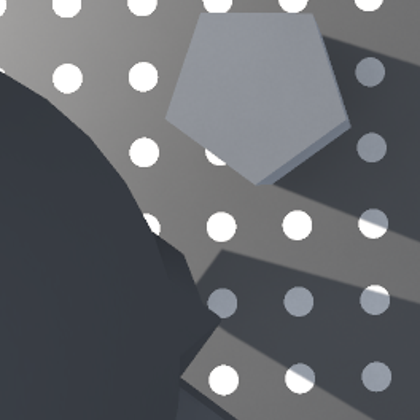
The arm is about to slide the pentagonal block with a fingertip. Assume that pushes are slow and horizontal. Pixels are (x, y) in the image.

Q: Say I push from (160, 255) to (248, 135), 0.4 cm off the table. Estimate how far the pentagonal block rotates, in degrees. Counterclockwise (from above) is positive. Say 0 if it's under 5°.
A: 0
